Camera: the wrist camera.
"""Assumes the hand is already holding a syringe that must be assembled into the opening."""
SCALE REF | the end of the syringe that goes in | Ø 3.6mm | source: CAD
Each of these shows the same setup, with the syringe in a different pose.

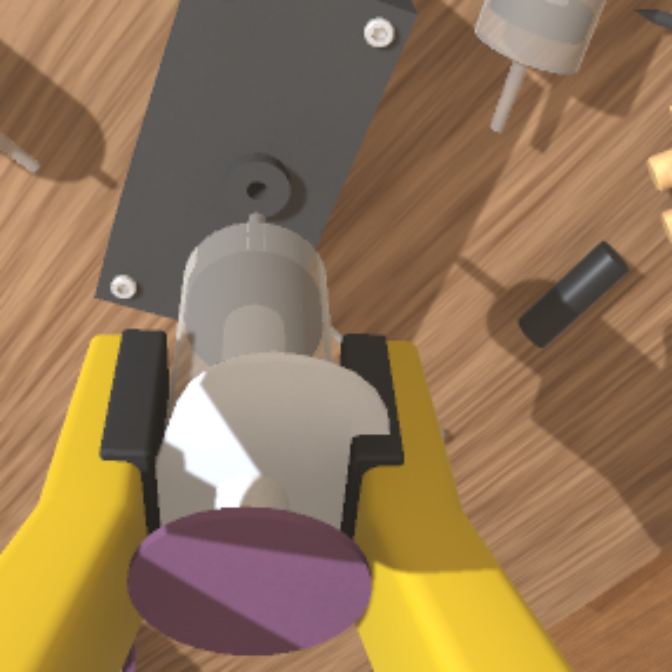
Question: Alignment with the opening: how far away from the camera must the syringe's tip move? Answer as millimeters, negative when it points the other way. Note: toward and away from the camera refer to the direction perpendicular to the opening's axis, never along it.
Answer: 0
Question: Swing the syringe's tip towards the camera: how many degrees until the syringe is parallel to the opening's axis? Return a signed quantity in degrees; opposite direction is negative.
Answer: 0
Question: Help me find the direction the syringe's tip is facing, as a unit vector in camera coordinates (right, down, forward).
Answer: [0.00, -0.55, 0.84]
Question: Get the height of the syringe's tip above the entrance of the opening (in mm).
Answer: 11 mm

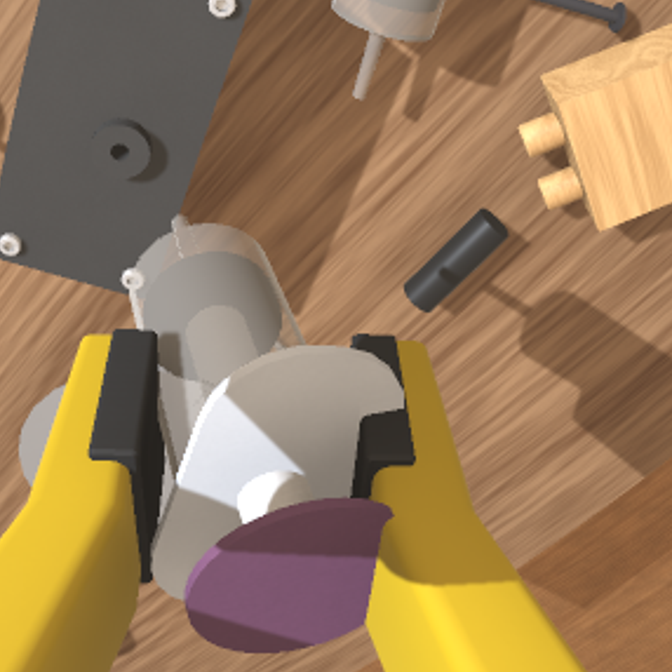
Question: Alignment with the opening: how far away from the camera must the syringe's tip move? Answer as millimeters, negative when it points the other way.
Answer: 5
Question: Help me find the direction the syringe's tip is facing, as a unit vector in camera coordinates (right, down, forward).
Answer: [-0.26, -0.54, 0.80]
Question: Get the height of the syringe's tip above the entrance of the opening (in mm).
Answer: 29 mm

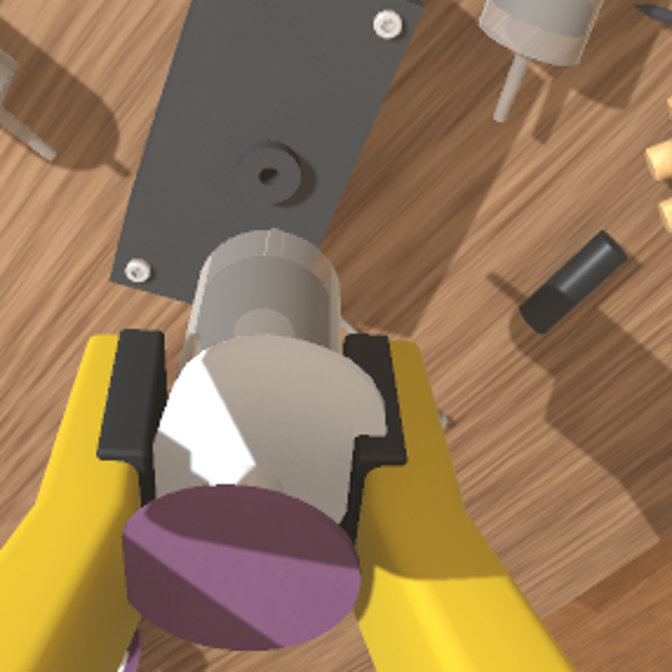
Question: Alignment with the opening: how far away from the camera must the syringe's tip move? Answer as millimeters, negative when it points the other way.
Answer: -2
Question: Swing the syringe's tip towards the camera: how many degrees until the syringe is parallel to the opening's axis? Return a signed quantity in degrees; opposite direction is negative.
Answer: 4
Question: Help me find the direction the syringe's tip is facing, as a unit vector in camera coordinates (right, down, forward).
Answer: [0.06, -0.49, 0.87]
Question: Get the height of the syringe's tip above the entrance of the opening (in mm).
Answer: 18 mm
